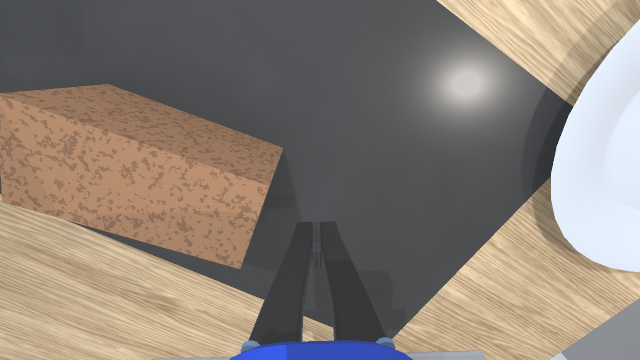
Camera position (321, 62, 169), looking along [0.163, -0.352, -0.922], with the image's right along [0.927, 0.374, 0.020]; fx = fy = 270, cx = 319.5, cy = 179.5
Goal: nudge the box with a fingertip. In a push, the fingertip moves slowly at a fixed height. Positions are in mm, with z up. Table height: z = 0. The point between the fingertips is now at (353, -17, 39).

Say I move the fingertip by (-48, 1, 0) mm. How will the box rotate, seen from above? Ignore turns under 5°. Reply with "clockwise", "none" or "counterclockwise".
none

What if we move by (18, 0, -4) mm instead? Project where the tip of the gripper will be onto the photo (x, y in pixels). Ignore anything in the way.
(345, 235)

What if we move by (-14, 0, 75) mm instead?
(274, 354)

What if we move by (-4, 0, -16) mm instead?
(309, 212)

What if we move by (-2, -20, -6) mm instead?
(302, 249)

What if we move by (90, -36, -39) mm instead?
(403, 272)
